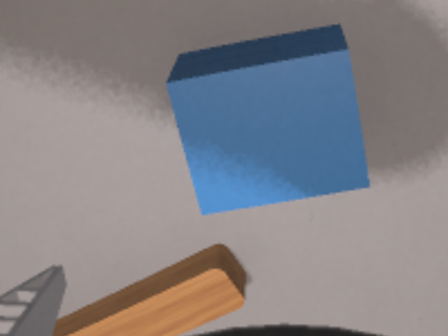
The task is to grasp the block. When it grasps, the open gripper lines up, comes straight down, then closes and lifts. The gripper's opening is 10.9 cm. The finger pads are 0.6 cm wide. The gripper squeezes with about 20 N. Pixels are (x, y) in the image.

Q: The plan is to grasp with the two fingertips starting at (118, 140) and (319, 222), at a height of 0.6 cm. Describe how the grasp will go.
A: It slips out as the fingers close.
